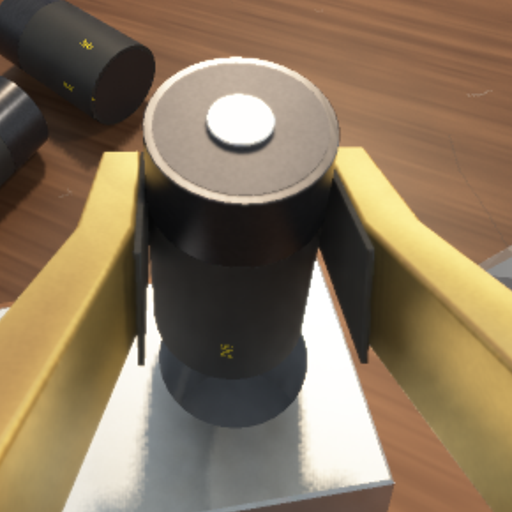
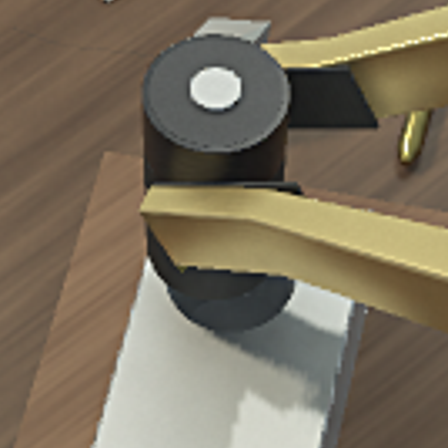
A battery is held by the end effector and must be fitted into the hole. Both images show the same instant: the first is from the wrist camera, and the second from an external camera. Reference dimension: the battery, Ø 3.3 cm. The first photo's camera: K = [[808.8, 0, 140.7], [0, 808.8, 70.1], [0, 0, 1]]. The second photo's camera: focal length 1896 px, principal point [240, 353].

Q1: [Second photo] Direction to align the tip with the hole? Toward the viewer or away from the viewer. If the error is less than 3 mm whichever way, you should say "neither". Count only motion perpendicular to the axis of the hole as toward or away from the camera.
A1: neither

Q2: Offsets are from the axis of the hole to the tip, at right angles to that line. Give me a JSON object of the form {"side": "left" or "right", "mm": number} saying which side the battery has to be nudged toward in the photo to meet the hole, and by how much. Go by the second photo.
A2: {"side": "right", "mm": 4.0}

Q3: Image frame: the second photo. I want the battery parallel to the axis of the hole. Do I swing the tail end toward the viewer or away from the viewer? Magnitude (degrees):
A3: toward, 3°

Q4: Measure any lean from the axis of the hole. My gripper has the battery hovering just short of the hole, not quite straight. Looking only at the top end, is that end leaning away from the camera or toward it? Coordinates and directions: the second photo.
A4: Away from the camera.

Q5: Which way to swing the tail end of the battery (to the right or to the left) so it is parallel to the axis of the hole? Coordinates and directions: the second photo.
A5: left
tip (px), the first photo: [228, 307]
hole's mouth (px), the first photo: [232, 353]
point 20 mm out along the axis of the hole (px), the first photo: [229, 306]
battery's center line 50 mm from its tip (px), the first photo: [237, 164]
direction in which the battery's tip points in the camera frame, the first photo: [0.04, 0.71, 0.70]
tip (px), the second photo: [212, 244]
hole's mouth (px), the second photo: [231, 273]
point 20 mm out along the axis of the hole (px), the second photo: [227, 233]
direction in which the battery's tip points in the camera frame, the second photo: [-0.02, 0.50, 0.86]
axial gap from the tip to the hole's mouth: 12.4 mm
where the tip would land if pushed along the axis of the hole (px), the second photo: [214, 269]
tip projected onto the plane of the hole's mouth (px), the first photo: [230, 336]

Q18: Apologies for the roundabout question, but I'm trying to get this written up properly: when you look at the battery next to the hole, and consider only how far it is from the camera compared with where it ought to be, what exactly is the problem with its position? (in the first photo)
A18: It's too far from the camera

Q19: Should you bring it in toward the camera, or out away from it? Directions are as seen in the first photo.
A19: In toward the camera
